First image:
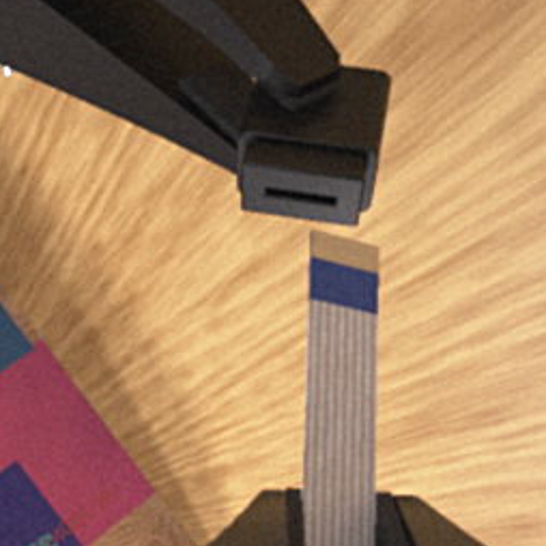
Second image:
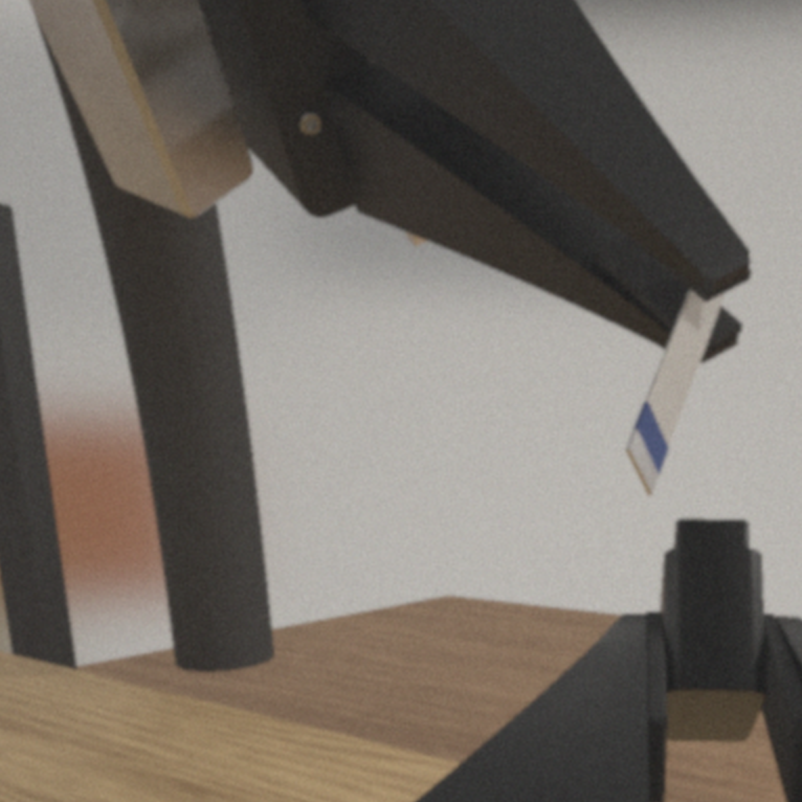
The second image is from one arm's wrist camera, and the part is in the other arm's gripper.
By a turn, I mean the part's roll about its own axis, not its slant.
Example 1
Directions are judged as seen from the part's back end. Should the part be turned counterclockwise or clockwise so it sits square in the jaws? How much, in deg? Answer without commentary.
counterclockwise, 23°

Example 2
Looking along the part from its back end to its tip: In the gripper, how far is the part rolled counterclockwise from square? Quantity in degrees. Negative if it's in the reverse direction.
-23

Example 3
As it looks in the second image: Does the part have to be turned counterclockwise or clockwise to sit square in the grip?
clockwise

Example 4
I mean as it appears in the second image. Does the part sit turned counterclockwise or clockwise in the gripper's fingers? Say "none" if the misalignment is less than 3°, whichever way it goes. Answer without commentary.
counterclockwise

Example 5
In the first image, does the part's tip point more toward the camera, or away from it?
away
